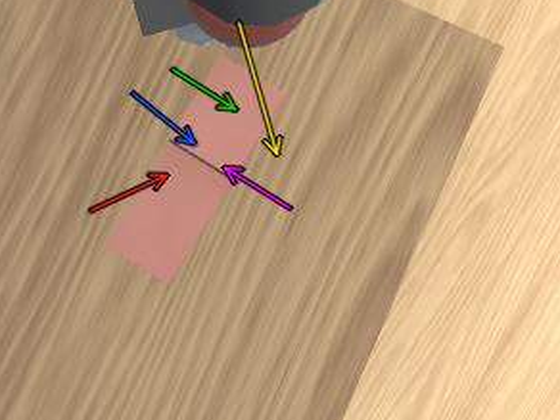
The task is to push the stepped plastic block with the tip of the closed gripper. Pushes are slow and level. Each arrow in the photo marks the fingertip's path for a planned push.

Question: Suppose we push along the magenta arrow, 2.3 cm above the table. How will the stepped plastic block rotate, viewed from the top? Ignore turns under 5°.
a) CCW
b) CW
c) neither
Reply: c
